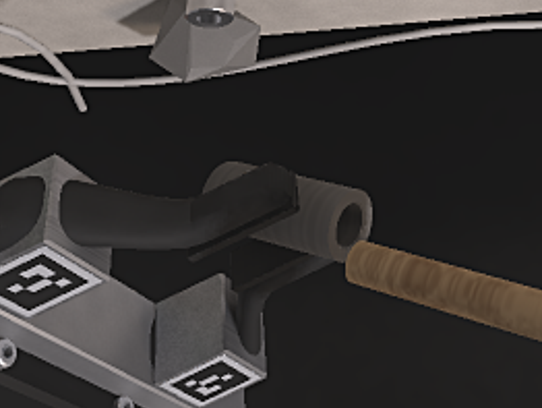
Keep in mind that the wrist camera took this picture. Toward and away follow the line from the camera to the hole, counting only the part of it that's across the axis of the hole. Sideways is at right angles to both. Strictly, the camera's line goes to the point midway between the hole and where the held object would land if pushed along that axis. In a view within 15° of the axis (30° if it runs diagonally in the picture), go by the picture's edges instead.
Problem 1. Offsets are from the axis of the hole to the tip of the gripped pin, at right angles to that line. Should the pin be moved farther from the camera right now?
Yes
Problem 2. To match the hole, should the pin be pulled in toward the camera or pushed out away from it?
Pushed out
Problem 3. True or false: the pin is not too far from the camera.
True
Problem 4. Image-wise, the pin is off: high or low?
Low
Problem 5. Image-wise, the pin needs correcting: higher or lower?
Higher
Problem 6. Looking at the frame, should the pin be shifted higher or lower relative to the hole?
Higher
